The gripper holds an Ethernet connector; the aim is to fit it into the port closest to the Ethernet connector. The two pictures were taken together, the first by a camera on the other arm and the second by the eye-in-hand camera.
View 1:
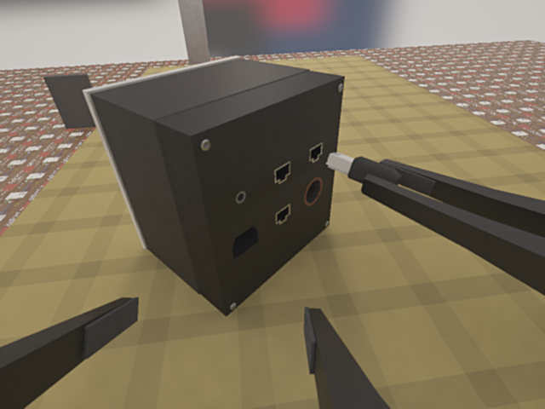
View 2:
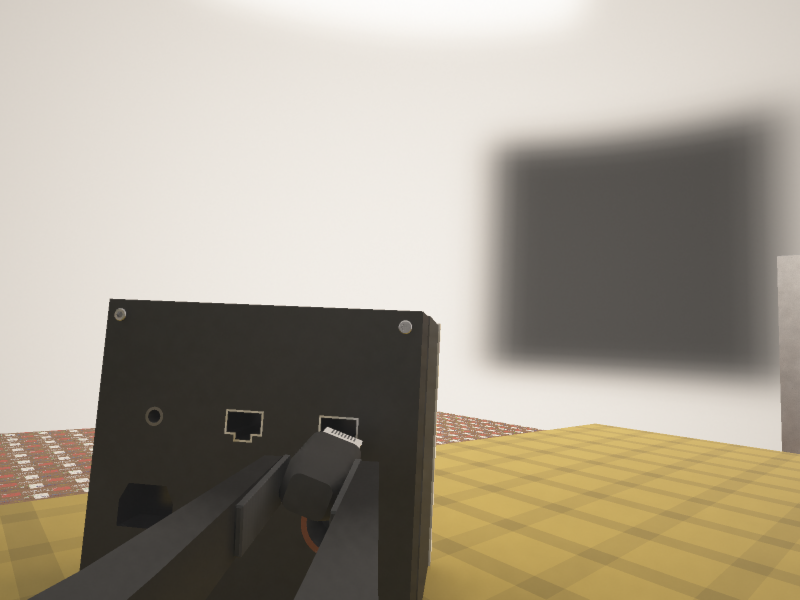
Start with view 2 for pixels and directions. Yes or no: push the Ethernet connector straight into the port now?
No. Tilt the Ethernet connector's back end 4° to the left and 5° toward the top of the picture, pivoting on its leading end. Turn it 19° anticlockwise, as seen from its back end. Move the Ethernet connector 3.4 mm to the left and 2.8 mm toward the top of the picture. Then push it straight in.
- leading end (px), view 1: (331, 157)
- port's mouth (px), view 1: (316, 151)
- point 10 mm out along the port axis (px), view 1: (329, 156)
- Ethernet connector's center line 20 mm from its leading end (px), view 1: (361, 169)
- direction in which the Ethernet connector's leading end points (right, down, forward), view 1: [-0.79, -0.41, 0.45]
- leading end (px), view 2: (341, 443)
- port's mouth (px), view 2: (338, 429)
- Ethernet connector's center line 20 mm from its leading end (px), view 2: (327, 465)
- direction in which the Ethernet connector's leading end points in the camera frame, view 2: [0.05, 0.01, 1.00]
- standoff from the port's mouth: 9.5 mm
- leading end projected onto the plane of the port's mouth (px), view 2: (348, 438)
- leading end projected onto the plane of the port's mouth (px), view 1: (319, 153)
